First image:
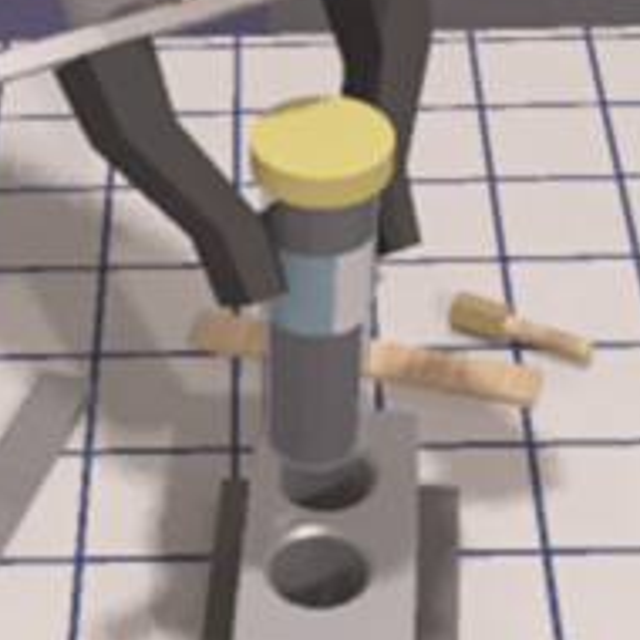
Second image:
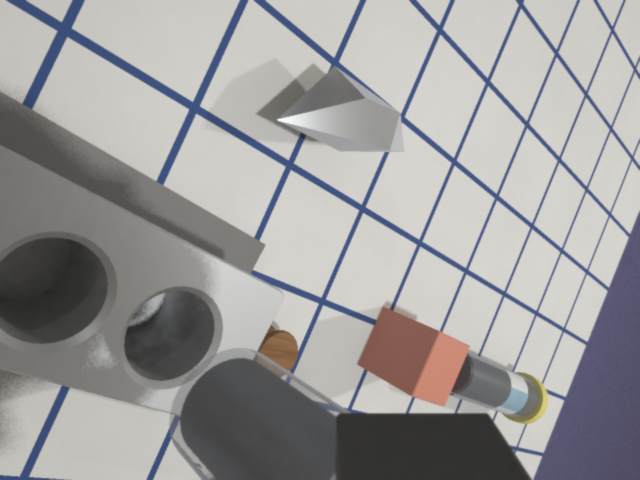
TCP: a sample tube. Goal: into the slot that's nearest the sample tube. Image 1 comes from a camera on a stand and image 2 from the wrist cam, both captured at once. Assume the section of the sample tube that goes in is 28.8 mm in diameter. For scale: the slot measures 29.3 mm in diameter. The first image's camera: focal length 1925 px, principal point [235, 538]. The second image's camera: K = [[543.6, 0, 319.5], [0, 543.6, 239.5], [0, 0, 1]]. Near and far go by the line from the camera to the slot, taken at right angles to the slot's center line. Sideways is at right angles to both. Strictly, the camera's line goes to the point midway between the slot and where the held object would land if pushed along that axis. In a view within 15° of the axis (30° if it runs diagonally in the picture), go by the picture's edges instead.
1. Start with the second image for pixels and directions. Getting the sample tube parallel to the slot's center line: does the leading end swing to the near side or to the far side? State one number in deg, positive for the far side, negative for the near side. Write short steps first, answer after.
Leading end at [225, 404]
30 mm back along its center line: [298, 469]
If it were straight, that would be at [299, 473]
The difference has a component of 2.2 px to the near side
At about 3.41 px/mm, that's 2.2 / 3.41 = 0.6 mm
Its tail end leans asin(0.6 / 30) = 1° that way, so its leading end points to the far side
Answer: -1
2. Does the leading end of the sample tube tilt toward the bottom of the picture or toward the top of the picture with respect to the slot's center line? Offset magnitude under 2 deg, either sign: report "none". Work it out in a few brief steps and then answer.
Leading end at [225, 404]
30 mm back along its center line: [298, 469]
If it were straight, that would be at [299, 473]
The difference has a component of 2.5 px toward the top of the picture
At about 5.46 px/mm, that's 2.5 / 5.46 = 0.5 mm
Its tail end leans asin(0.5 / 30) = 1° that way, so its leading end points toward the bottom of the picture
Answer: none
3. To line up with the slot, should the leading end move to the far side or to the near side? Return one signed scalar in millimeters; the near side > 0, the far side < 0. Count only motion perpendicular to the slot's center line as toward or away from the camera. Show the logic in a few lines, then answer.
The second image: leading end at [225, 404], slot at [174, 338]
The first image: leading end at [312, 439], slot at [318, 567]
Let g be the gap along the axis, d the offset away from the second image's camera, and s the offset downward in the second image
s ≈ 3.8 mm
In the second image it looks 19.5 mm out along the axis: 0.53 g + 0.85 d - 0.02 s = 19.5
In the first image it looks 35.2 mm out along the axis: 0.68 g - 0.68 d + 0.27 s = 35.2
Solving: g = 45.1 mm, d = -5.1 mm
Answer: -5.1
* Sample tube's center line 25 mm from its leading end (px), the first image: [314, 370]
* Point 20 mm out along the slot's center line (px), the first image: [318, 519]
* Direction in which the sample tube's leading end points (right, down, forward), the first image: [0.01, 0.70, 0.72]
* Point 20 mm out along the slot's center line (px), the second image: [203, 363]
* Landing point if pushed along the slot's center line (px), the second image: [154, 338]
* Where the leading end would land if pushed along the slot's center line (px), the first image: [313, 551]
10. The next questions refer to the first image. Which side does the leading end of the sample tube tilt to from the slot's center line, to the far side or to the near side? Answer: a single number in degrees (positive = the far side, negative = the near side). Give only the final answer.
-1
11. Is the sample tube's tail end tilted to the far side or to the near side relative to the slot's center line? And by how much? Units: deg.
1 deg to the far side
